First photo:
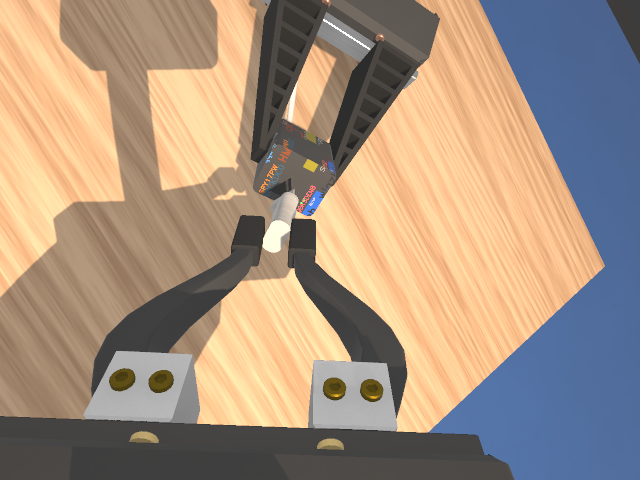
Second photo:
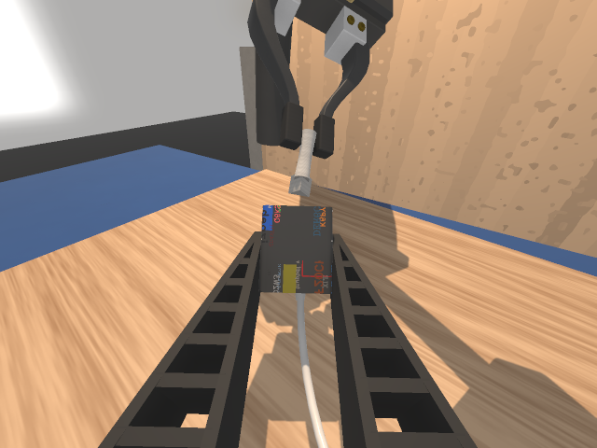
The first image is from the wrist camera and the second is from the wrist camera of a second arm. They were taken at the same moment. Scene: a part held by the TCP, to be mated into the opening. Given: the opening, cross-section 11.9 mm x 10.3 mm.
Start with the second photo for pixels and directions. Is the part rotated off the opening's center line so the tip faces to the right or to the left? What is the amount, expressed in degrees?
Left, 8°
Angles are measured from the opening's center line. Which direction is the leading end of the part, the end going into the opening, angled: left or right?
left
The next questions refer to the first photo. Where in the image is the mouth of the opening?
[283, 189]
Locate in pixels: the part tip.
[288, 200]
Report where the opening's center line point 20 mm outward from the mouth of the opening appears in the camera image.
[282, 211]
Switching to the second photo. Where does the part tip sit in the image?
[299, 193]
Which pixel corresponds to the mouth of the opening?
[302, 213]
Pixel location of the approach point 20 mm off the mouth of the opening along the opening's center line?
[303, 176]
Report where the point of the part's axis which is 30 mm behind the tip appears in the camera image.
[307, 140]
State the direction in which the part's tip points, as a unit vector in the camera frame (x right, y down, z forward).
[-0.16, 0.98, -0.15]
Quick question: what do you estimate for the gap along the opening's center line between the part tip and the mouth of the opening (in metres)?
0.010 m
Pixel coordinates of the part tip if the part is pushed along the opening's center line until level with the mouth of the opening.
[298, 213]
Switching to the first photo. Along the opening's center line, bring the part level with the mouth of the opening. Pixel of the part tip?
[288, 189]
